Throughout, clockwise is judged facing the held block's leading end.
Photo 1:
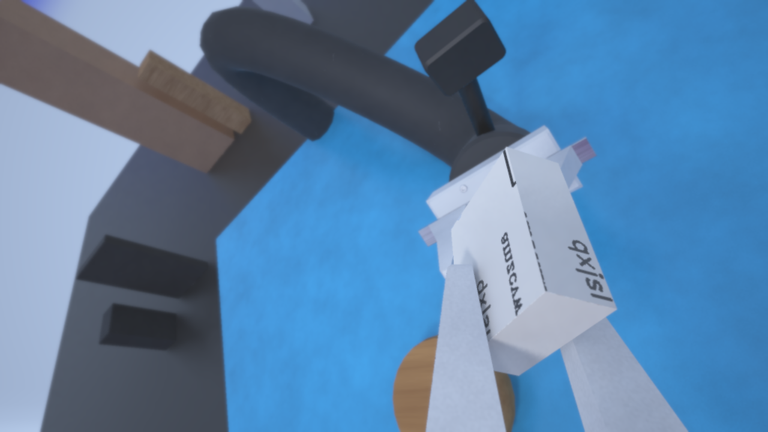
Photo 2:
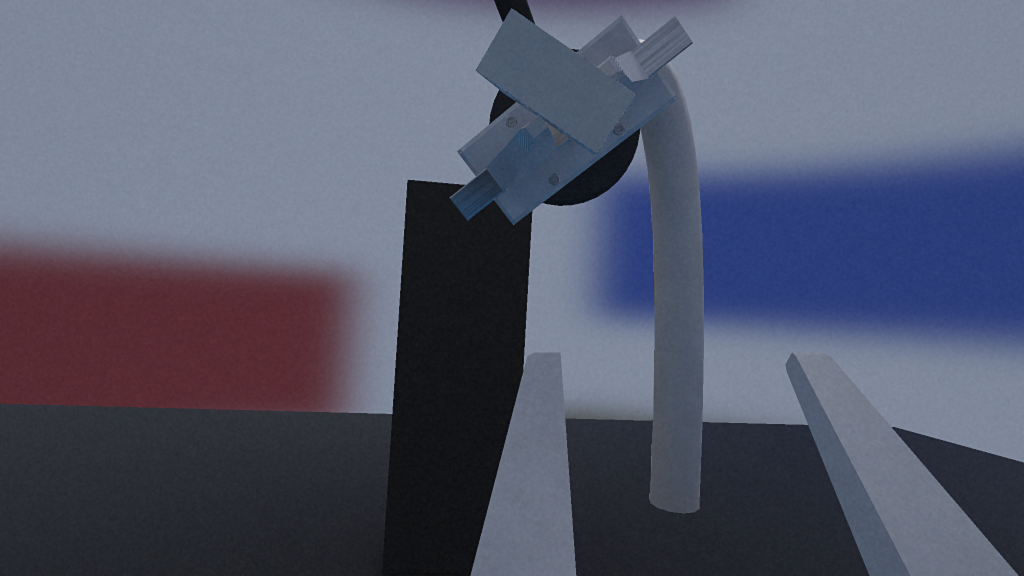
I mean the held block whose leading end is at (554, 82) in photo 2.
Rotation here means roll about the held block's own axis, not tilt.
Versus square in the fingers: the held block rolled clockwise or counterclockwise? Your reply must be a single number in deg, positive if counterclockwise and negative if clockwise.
19
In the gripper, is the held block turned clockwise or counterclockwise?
counterclockwise
